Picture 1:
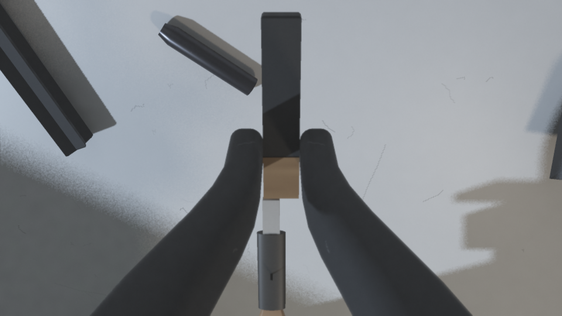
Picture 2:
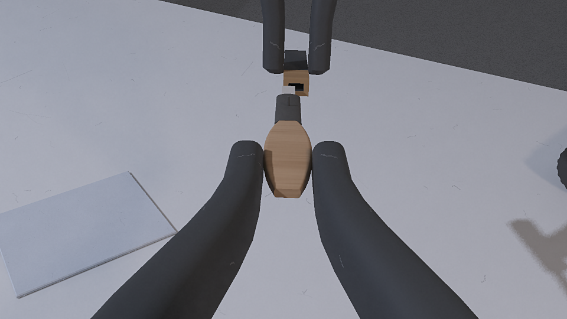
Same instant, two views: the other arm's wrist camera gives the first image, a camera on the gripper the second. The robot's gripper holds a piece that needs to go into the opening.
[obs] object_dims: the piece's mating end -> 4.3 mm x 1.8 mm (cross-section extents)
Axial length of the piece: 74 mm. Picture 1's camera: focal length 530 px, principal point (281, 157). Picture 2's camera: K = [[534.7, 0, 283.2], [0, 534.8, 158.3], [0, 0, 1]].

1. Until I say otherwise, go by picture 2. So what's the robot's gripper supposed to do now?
Shift the piece 0.25 cm to the right. Then slide it straight in.
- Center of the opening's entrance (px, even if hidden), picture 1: (281, 192)
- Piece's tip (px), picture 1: (271, 198)
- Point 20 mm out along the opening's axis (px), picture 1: (281, 260)
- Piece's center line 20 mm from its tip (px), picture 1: (271, 265)
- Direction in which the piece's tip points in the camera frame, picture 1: [0.00, -0.91, -0.41]
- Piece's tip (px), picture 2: (288, 88)
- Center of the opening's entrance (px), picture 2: (296, 87)
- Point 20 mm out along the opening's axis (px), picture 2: (296, 106)
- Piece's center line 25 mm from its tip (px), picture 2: (288, 113)
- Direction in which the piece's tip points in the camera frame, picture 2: [0.01, -0.41, 0.91]
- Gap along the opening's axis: 0.16 cm
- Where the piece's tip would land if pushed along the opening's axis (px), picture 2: (288, 87)
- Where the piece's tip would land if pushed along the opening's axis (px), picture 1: (270, 192)
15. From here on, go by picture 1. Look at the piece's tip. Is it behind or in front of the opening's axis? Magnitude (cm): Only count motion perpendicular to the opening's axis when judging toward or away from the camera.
0.01 cm behind
